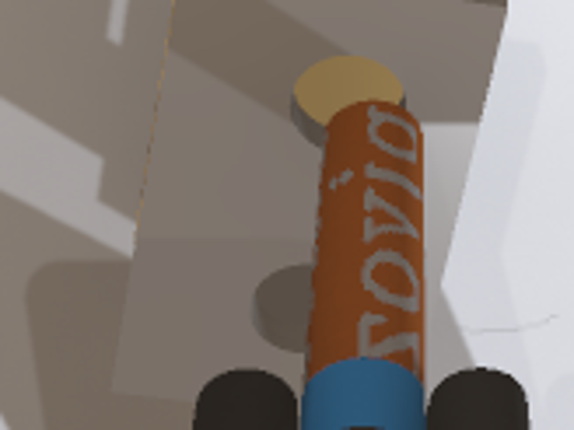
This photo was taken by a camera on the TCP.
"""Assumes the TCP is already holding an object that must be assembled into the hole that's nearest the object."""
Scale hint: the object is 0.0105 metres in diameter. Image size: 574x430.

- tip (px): (373, 137)
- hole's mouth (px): (347, 105)
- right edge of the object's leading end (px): (421, 138)
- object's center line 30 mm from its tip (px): (364, 386)
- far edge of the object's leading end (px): (371, 174)
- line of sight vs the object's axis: 42°
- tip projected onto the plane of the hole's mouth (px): (373, 123)
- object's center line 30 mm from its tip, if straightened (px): (366, 362)
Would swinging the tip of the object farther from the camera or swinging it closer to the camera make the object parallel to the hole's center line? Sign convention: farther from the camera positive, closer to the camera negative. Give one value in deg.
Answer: +5
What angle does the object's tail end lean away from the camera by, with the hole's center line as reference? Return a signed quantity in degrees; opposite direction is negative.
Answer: +5
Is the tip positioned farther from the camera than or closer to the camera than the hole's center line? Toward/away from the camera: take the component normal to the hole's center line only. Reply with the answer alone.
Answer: farther
